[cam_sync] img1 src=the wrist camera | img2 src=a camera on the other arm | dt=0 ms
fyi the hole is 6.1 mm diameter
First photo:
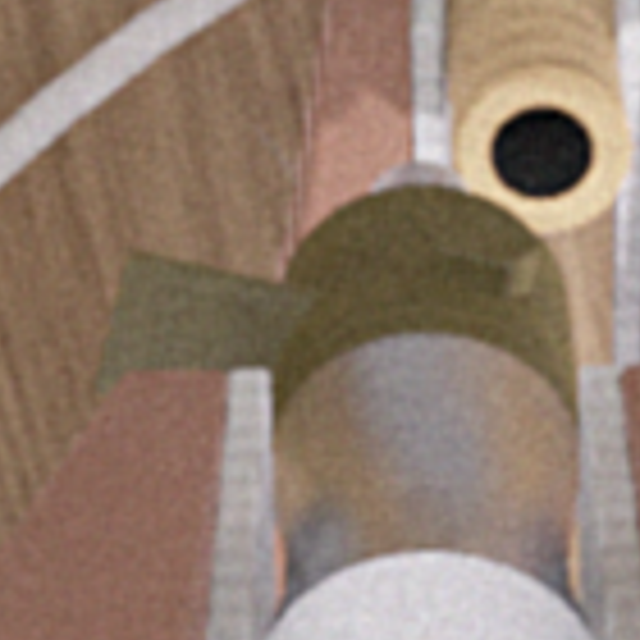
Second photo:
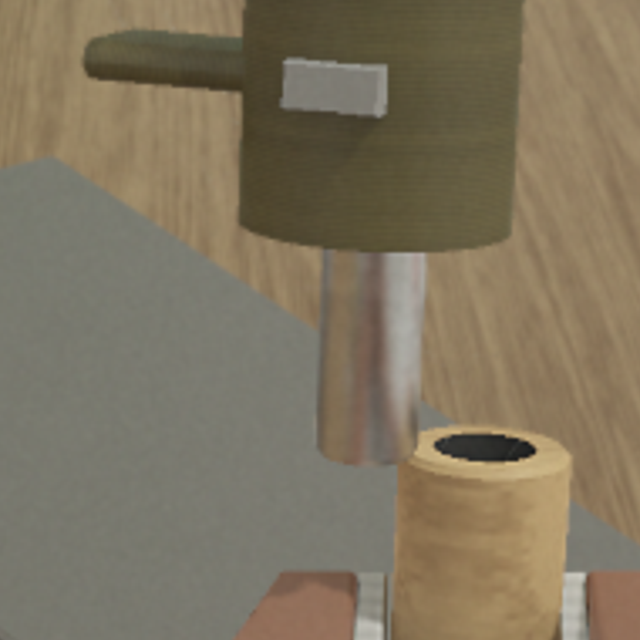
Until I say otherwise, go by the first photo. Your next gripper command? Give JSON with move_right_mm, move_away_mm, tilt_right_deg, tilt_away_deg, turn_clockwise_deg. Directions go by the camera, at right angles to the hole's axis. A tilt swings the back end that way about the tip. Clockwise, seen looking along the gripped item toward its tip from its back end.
{"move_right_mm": 6.9, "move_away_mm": -2.6, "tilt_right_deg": 0, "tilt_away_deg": 0, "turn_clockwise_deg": 0}

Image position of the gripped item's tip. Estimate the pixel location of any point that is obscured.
[420, 202]

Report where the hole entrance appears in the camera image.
[541, 153]

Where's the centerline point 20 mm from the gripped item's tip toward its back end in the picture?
[423, 378]

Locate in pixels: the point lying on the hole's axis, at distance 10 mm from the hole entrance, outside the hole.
[550, 233]

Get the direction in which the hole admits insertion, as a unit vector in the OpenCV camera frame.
[0.02, -0.39, 0.92]

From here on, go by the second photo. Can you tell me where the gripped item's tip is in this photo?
[366, 453]

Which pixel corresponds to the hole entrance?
[485, 447]

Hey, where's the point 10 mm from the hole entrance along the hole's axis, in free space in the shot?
[494, 279]

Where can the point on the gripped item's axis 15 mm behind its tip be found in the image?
[376, 192]

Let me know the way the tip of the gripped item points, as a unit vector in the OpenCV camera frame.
[-0.05, 0.97, 0.25]

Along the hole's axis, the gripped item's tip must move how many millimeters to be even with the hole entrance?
0 mm

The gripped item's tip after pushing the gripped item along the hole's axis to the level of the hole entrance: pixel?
[366, 455]

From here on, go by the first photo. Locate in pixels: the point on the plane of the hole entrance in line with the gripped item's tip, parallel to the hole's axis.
[420, 201]

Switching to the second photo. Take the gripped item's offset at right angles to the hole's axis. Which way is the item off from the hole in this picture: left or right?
left

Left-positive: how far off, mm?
7 mm

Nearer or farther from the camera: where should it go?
farther
